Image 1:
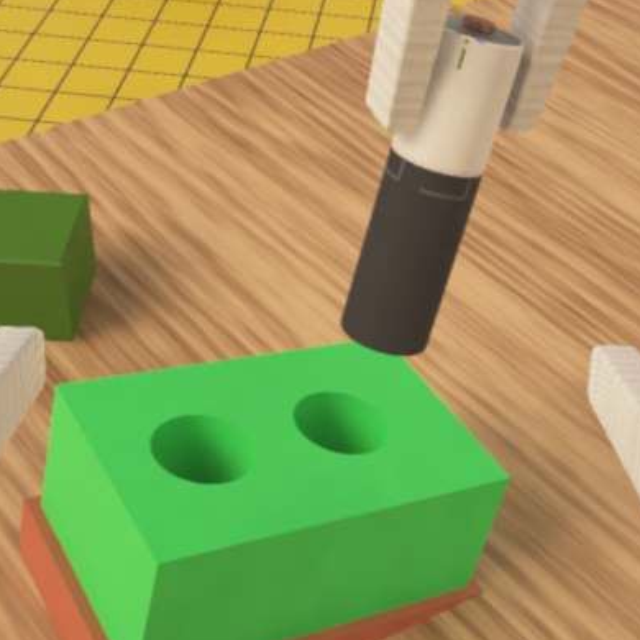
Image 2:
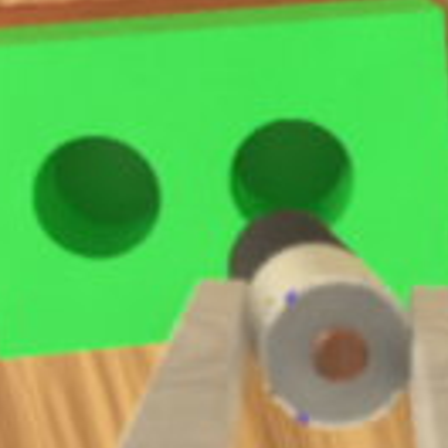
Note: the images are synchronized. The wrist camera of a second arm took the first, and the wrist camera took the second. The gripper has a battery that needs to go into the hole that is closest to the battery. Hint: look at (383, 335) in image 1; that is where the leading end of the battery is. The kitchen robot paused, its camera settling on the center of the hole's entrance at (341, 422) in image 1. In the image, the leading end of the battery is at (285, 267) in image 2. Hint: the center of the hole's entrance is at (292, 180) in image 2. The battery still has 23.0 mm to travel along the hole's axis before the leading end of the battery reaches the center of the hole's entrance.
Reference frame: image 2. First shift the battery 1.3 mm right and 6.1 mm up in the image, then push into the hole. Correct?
Not yet. Swing the battery's tail end 5 degrees left and 6 degrees down in the image, pivoting on its leading end. Then make that move, and push it straight in.

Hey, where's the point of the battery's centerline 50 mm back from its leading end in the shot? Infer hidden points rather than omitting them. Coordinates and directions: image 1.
(477, 28)

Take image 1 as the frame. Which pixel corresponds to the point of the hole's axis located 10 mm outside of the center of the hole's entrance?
(354, 376)

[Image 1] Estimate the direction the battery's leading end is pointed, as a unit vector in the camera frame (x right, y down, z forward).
[-0.28, 0.87, 0.41]

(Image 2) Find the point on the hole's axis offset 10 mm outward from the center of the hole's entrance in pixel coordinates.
(293, 195)

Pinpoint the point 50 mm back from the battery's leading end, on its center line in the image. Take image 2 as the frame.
(338, 353)

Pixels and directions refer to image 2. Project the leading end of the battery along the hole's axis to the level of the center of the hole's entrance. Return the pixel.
(284, 224)

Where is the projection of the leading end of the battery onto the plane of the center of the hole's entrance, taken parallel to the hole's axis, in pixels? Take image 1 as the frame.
(350, 445)
